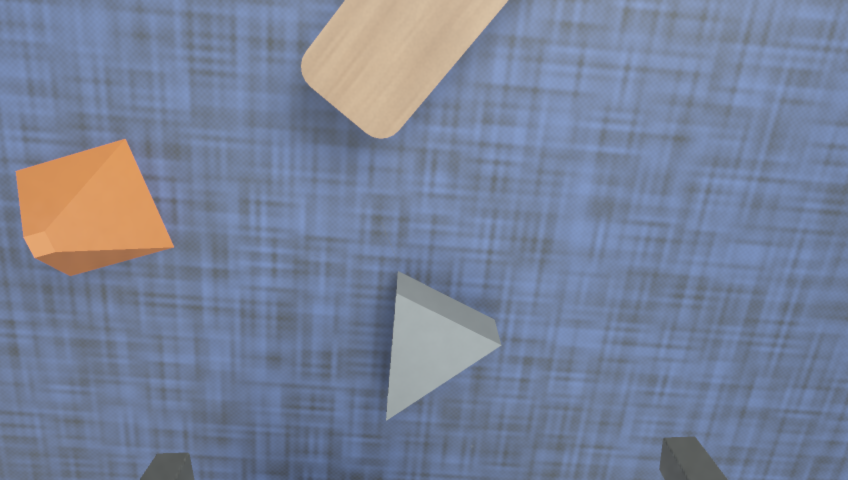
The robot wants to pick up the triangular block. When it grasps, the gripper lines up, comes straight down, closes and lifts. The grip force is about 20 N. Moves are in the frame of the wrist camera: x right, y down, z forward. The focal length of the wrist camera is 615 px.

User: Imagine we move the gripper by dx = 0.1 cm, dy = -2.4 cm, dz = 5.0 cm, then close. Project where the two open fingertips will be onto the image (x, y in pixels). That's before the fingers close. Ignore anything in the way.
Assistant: (257, 331) and (602, 321)

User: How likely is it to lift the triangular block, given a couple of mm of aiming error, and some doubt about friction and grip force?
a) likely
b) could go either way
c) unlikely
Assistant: b

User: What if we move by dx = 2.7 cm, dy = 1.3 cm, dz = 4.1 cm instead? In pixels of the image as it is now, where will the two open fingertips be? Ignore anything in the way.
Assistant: (337, 461) and (699, 449)
